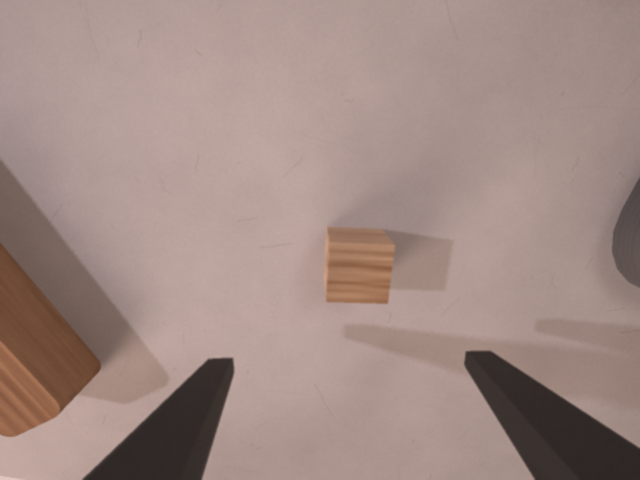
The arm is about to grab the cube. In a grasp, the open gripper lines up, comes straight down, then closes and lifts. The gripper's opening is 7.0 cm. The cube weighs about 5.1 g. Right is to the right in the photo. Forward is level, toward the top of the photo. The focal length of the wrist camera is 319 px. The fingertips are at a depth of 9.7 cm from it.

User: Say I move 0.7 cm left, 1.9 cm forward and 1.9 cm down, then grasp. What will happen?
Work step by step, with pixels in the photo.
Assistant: Open fingertips: (221, 281) and (425, 276)
Their height above the table: 1.3 cm
Way in: clear.
The fingers overlap it by 0.7 cm from their tips.
Width at the pads: 2.0 cm
Once gripped, the pads press on it about 5° from head-on.
Weight: about 5.1 g
Center of mass: (355, 263), 0.4 cm horizontally from the middle of where it's gripped
The pads can hold that.
Answer: It's held firmly, and lifts cleanly.

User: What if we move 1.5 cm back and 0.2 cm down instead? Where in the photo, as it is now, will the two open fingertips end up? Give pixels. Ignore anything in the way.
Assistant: (239, 400) and (455, 393)

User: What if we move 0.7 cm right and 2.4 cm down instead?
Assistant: (266, 321) and (452, 316)
